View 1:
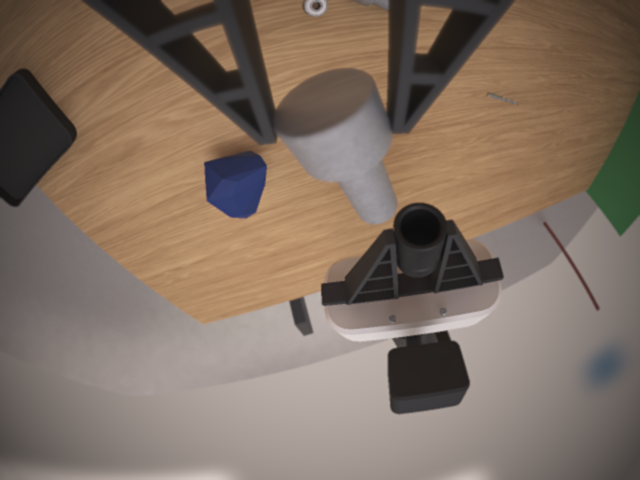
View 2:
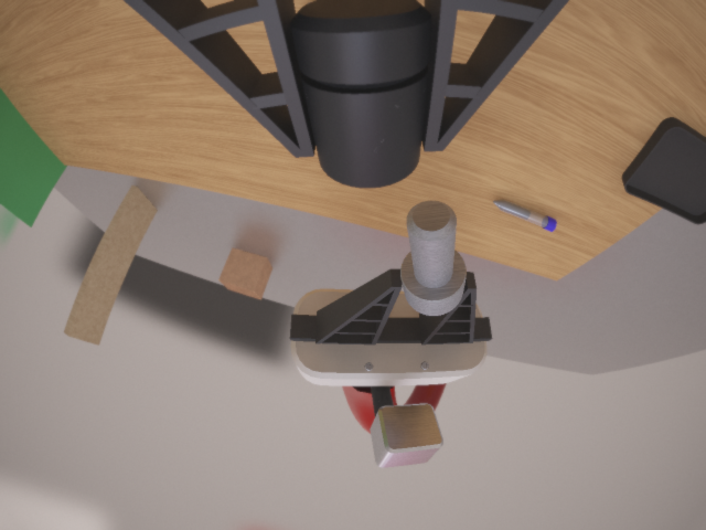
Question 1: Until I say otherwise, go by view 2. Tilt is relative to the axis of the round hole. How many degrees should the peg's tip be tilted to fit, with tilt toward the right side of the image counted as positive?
9°

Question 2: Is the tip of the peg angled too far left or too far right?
Too far left

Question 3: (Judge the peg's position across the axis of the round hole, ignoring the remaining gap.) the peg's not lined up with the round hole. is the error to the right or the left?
to the right

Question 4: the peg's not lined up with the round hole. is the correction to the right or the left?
to the left

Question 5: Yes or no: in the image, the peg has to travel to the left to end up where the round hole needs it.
Yes
